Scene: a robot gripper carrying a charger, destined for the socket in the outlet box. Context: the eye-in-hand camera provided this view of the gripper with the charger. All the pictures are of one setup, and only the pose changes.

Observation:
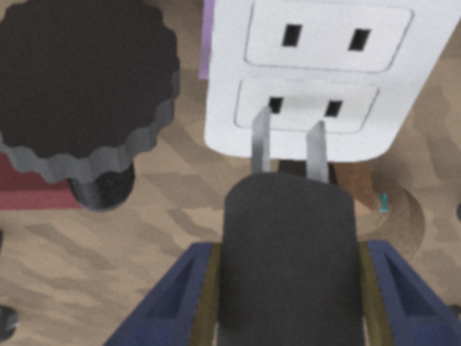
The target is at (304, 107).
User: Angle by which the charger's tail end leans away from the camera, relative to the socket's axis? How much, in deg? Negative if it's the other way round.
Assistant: -7
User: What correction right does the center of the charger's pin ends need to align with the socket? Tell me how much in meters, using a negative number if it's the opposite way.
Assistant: 0.003
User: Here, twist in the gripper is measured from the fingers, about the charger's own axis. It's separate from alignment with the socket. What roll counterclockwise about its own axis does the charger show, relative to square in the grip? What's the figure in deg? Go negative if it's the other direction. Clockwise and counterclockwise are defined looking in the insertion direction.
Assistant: -25

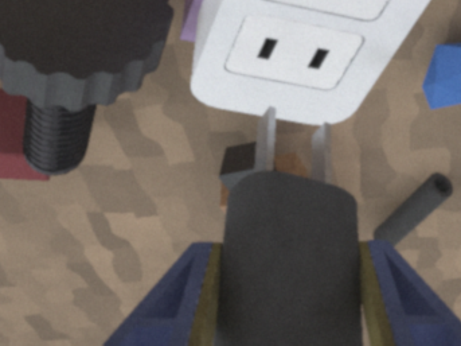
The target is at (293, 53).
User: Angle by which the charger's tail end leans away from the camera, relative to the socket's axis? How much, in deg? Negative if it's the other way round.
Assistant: -1
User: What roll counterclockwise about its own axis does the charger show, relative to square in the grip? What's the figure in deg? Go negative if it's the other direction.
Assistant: -24

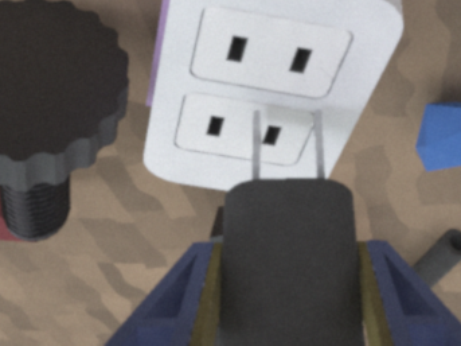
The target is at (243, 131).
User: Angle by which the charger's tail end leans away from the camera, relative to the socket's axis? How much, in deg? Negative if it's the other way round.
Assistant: 4
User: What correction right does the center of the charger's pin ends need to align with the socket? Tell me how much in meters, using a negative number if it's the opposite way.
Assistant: -0.009
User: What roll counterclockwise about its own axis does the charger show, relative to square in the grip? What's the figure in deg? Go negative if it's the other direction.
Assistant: 0

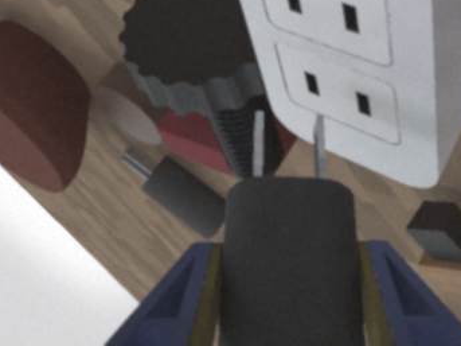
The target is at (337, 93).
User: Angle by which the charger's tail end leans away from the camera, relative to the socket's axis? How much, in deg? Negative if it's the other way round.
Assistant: -13
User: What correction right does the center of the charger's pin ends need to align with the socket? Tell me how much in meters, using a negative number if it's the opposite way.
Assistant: 0.006
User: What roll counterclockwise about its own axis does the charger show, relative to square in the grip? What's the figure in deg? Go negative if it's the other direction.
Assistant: -6

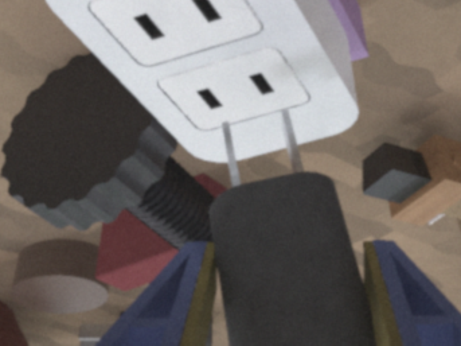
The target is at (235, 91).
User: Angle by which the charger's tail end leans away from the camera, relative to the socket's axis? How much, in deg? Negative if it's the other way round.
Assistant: -1
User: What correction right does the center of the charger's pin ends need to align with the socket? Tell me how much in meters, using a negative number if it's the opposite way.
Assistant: -0.004
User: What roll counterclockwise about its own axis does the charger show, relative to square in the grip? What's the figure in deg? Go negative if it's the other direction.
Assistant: 0

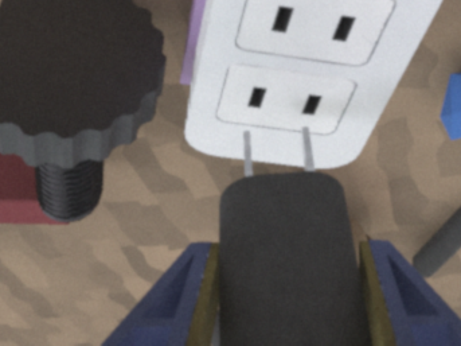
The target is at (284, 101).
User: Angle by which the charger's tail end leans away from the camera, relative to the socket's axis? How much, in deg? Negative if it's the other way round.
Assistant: -14
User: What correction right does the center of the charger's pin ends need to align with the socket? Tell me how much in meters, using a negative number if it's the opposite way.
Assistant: 0.002
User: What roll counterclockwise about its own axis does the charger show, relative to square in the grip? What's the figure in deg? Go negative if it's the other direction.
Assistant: 0

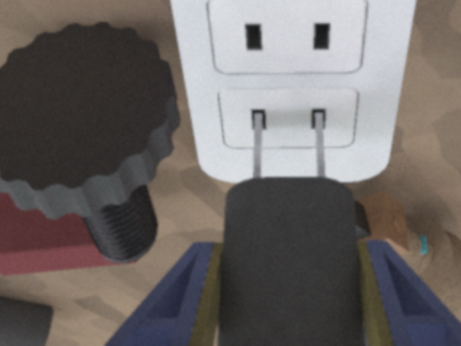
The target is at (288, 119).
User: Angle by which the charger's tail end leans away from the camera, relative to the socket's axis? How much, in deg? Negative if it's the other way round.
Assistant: 0
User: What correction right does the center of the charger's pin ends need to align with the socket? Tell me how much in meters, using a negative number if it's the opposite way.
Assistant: 0.000
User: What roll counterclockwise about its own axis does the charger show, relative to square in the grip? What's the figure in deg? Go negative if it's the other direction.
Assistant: 0

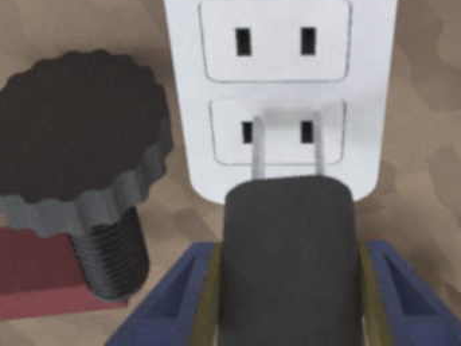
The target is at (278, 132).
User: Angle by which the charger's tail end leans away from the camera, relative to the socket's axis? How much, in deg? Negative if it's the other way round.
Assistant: 7
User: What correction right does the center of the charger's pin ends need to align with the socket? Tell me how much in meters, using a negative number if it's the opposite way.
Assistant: -0.002
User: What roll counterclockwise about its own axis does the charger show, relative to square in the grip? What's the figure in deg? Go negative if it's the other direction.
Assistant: 8
